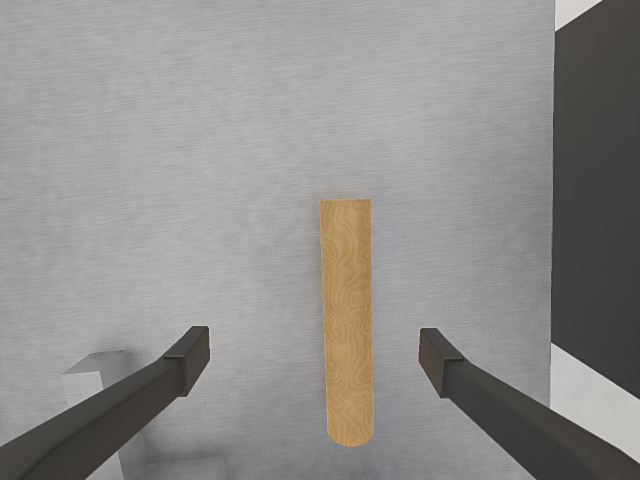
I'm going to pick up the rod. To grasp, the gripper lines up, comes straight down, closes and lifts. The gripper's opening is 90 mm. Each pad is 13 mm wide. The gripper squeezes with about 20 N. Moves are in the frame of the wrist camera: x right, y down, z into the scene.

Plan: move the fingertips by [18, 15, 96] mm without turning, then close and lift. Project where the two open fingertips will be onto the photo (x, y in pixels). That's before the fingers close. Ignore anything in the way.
[280, 321] and [403, 322]

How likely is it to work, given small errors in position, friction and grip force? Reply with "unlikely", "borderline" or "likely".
likely

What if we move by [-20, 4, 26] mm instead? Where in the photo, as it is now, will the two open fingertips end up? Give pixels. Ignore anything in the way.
[187, 334] and [364, 336]
